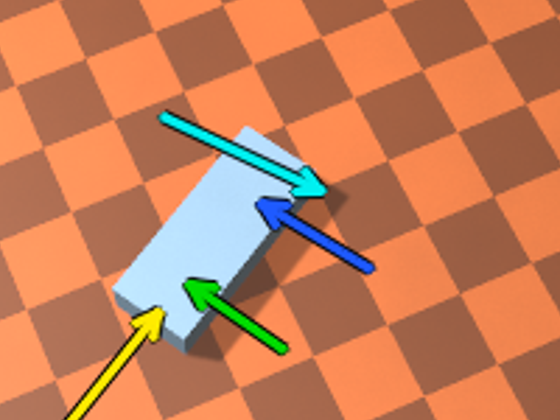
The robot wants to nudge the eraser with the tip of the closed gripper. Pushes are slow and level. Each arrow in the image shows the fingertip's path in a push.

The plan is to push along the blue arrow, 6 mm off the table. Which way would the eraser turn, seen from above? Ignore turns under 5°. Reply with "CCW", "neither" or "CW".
CCW
